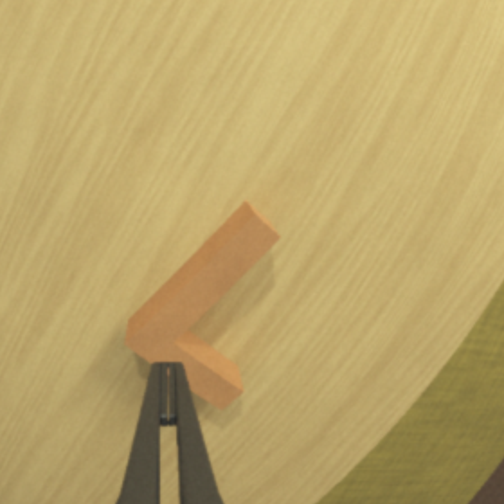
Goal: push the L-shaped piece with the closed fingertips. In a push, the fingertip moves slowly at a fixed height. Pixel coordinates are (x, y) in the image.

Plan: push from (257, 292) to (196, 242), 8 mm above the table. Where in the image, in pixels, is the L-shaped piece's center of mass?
(197, 314)

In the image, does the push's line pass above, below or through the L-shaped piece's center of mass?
Above it

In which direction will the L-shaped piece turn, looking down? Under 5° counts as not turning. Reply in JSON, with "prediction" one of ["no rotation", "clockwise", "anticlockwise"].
{"prediction": "anticlockwise"}
